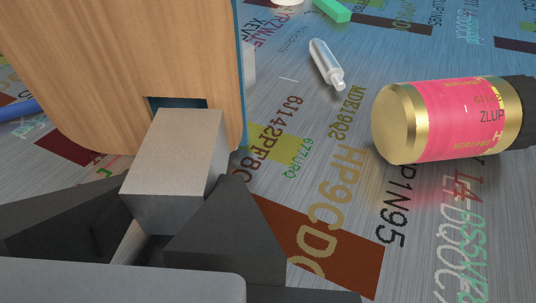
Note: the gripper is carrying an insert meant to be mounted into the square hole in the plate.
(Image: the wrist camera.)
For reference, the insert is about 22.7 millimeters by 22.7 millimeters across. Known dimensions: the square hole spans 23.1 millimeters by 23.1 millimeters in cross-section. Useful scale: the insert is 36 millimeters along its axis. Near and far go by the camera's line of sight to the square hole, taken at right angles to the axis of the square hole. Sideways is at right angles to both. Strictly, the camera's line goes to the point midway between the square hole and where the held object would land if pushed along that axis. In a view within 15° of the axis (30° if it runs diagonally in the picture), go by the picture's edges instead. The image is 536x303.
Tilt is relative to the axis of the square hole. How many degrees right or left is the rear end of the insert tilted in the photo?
2° right.
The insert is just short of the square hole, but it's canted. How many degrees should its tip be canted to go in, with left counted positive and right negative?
-2°
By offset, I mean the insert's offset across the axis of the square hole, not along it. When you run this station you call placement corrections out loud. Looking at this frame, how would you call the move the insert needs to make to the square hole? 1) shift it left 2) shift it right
1
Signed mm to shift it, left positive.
6.6 mm
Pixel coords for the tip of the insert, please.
[196, 132]
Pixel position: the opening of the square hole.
[181, 122]
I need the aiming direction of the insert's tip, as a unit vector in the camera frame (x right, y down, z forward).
[0.04, -0.73, 0.68]
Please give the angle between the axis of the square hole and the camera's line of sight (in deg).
45
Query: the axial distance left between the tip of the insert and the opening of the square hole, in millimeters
2.7
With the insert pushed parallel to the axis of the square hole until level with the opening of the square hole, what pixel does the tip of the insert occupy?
[198, 127]
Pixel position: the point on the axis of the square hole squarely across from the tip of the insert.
[179, 127]
